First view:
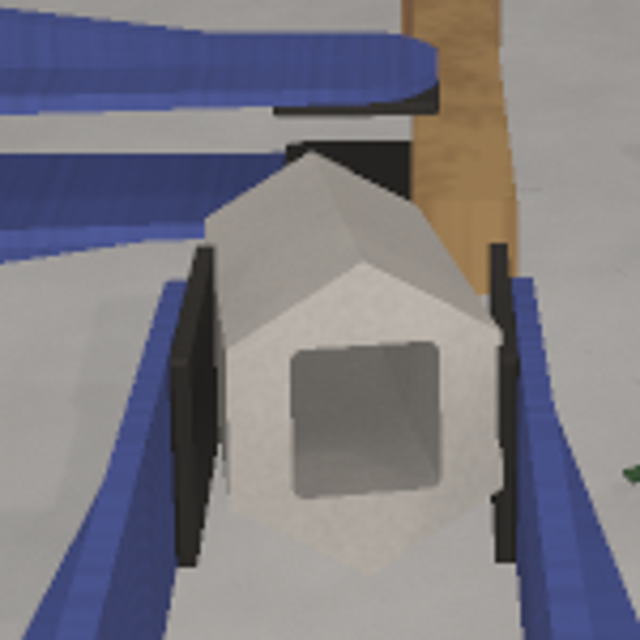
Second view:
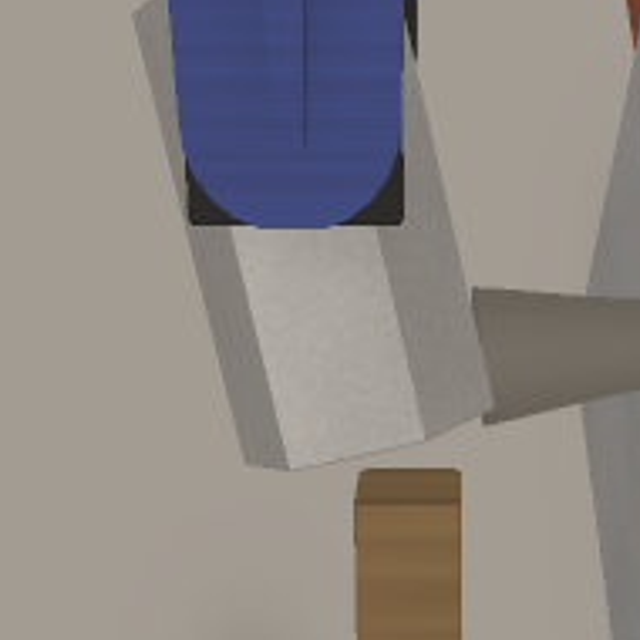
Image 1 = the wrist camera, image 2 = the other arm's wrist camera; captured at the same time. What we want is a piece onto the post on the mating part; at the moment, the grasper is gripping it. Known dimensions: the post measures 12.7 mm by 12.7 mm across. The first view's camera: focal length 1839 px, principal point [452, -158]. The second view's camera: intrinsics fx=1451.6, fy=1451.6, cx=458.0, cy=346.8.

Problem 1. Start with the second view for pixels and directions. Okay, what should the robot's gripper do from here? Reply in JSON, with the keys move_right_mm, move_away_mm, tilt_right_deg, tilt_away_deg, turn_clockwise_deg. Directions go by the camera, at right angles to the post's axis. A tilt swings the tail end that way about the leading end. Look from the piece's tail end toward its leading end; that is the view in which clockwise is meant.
{"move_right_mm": 4.5, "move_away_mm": 17.4, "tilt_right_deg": 13, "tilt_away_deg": -9, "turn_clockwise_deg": -1}
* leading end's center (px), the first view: [313, 272]
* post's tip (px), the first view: [465, 248]
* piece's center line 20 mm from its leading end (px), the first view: [331, 322]
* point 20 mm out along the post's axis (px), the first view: [470, 334]
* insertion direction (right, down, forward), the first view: [-0.02, -0.26, 0.97]
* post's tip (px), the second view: [408, 486]
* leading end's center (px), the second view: [369, 437]
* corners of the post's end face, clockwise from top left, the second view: [360, 469], [461, 469], [461, 505], [353, 505]
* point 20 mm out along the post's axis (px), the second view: [407, 326]
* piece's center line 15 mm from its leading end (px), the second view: [336, 302]
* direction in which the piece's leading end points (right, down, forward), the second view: [0.23, 0.97, 0.10]
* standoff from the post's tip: 12.0 mm
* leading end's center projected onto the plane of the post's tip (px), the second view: [371, 541]
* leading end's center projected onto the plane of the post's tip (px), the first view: [318, 223]

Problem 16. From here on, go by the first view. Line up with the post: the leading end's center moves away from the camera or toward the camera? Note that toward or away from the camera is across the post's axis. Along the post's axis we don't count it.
away

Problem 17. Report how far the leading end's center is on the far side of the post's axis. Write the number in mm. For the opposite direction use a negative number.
-2.9
